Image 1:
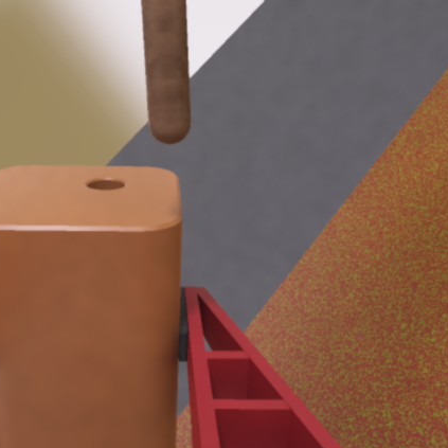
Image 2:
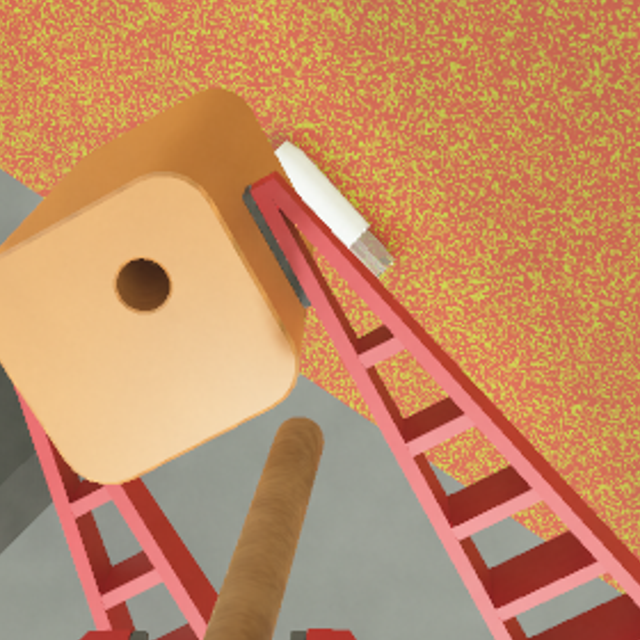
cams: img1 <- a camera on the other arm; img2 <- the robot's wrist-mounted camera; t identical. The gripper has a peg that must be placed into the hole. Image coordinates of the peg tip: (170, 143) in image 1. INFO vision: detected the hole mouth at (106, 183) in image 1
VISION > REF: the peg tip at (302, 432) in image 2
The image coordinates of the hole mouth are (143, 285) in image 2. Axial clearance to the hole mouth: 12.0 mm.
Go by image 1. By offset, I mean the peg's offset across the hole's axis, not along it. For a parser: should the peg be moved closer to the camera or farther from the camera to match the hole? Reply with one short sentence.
It should be moved farther from the camera.
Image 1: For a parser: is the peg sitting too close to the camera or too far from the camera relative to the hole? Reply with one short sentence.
It is too close to the camera.
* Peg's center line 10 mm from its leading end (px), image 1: (166, 63)
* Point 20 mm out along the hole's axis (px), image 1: (103, 57)
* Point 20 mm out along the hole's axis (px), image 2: (118, 334)
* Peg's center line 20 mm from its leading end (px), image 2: (280, 501)
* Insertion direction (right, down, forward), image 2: [-0.01, -0.41, 0.91]
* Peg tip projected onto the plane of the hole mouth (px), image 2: (305, 398)
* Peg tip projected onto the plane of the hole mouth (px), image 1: (169, 229)
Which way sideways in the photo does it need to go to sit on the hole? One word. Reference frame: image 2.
left
